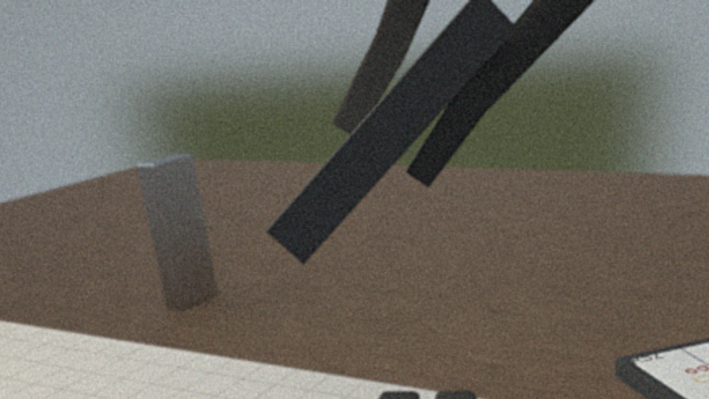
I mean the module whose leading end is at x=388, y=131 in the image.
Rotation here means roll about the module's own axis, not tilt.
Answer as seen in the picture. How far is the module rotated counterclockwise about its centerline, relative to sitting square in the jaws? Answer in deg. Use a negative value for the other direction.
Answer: -10
